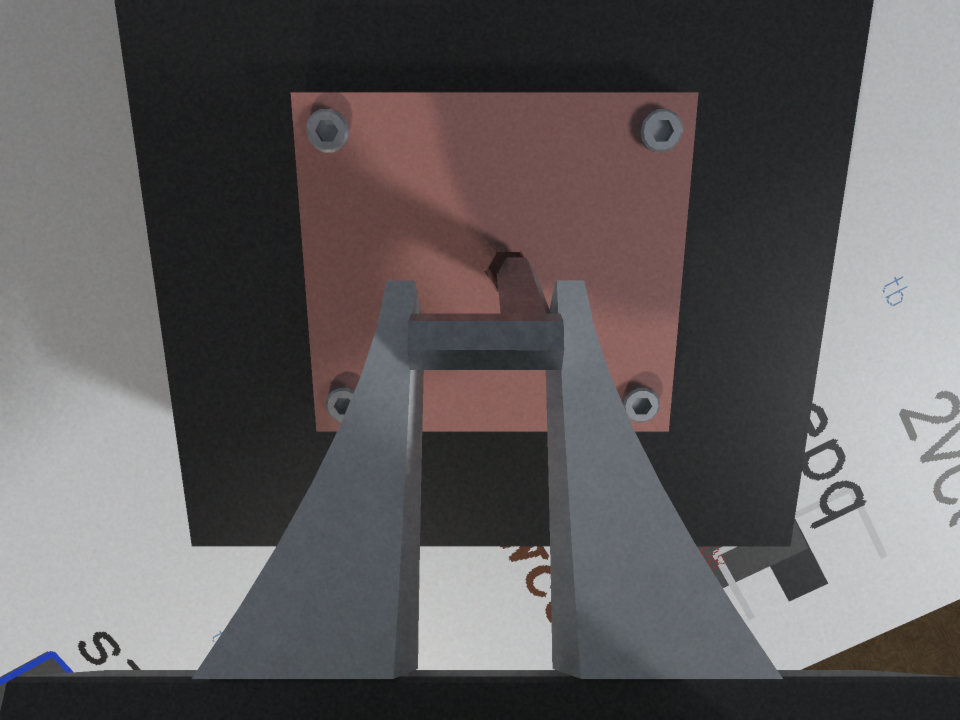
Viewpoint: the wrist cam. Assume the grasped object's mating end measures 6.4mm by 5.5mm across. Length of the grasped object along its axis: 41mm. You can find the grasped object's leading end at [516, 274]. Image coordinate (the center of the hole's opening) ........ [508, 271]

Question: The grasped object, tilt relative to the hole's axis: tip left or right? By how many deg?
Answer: Right, 0.2 degrees
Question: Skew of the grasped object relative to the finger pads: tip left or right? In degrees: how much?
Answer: Right, 0.2 degrees
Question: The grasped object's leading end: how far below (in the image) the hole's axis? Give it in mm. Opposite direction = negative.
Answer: 0.0
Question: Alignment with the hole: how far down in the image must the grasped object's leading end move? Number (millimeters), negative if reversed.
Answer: 0.0
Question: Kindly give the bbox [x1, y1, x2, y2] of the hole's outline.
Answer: [487, 252, 529, 289]
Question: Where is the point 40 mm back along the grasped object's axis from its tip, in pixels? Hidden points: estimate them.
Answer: [533, 346]
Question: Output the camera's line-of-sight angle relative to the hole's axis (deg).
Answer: 11.2 degrees
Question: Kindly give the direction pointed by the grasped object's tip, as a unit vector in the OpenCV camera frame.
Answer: [0.00, -0.31, 0.95]
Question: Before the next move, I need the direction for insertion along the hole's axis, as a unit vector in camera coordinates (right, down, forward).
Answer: [0.00, -0.31, 0.95]
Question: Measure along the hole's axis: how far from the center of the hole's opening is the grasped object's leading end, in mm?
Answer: Can't tell exactly from nearly end-on: roughly 0 to 7 mm. A side view would help.
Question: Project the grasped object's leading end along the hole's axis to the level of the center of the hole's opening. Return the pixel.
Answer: [515, 270]
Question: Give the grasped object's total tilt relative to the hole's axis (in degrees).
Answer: 0.2 degrees
